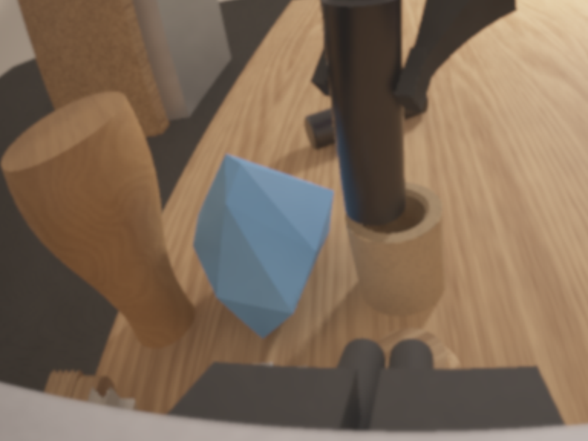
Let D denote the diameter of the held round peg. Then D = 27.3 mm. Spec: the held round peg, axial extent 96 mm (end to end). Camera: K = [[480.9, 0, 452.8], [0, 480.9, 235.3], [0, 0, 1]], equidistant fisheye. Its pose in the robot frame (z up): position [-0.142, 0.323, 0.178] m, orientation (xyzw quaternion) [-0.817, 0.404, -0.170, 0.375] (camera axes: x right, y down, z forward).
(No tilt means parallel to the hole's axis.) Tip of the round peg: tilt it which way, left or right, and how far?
3° to the right
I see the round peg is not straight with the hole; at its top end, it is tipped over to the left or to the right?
It is tipped to the right.
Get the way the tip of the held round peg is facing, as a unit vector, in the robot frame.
[0.00, 0.09, -1.00]
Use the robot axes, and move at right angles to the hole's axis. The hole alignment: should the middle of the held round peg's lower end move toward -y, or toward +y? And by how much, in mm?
-y, 5.4 mm
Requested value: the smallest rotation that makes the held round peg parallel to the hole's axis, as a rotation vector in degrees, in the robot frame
[-5, 0, 0]
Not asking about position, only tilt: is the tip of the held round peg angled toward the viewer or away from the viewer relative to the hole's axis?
away
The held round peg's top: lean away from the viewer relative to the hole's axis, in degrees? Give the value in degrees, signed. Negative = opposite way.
-4
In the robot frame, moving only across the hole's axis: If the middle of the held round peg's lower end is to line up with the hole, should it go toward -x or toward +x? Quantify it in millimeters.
+x, 5.4 mm
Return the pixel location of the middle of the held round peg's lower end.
(375, 207)
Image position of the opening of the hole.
(393, 209)
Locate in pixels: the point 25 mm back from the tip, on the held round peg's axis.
(371, 161)
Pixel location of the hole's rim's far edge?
(390, 191)
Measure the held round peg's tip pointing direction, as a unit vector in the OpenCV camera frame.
[-0.04, 0.71, 0.70]
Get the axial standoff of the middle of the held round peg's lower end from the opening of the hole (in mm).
2.4 mm
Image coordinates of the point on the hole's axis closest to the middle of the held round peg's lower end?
(392, 205)
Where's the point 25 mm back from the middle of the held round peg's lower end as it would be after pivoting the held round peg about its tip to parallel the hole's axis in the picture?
(367, 159)
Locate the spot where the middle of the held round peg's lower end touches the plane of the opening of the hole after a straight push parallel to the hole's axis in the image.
(376, 211)
